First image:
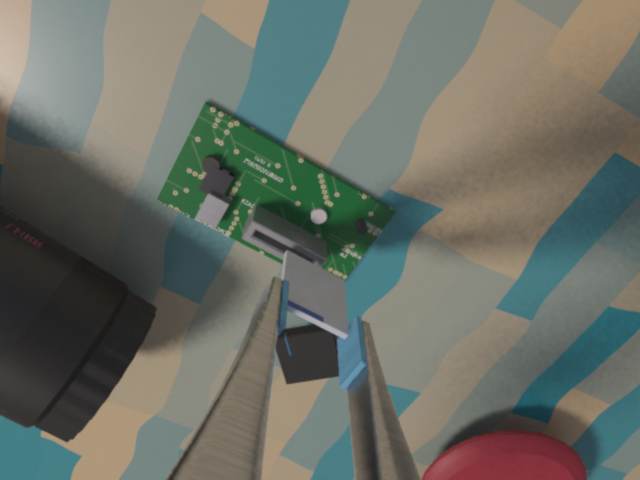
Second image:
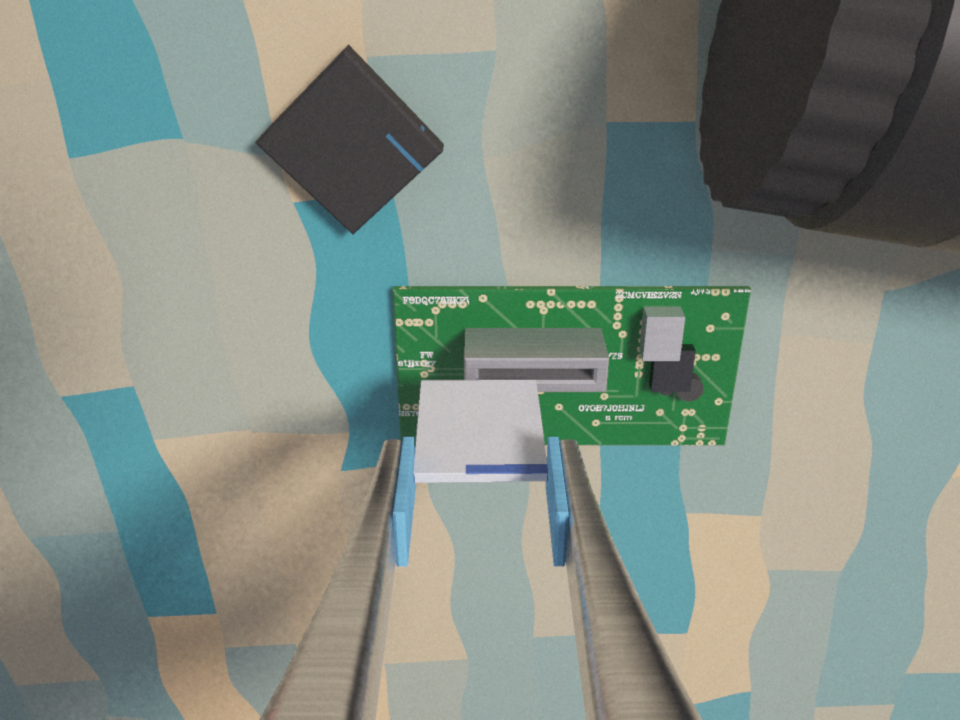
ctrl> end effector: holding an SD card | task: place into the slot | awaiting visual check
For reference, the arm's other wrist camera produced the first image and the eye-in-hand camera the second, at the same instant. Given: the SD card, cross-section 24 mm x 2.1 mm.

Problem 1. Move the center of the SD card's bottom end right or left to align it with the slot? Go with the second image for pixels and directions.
right
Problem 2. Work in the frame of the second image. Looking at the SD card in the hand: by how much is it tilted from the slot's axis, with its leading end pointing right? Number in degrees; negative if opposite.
-0.9
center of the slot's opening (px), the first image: (284, 249)
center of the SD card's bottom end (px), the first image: (314, 267)
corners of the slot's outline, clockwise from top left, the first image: (256, 230), (316, 262), (312, 267), (252, 236)
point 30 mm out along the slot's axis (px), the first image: (280, 297)
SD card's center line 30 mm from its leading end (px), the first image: (313, 316)
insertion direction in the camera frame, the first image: [0.00, -0.48, 0.88]
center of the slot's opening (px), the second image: (536, 376)
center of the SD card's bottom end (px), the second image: (478, 384)
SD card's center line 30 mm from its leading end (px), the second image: (480, 471)
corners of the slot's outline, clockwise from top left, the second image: (478, 370), (594, 370), (593, 381), (478, 381)
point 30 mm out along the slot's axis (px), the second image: (545, 460)
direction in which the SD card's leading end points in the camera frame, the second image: [-0.02, -0.49, 0.87]
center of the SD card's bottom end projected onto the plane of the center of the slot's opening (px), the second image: (478, 378)
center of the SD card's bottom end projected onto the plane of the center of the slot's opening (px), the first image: (314, 263)
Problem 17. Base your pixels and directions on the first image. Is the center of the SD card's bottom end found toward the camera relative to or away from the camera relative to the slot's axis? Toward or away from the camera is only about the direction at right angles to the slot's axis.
away
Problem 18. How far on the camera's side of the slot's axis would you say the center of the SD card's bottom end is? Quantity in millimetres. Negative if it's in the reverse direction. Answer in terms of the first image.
-5
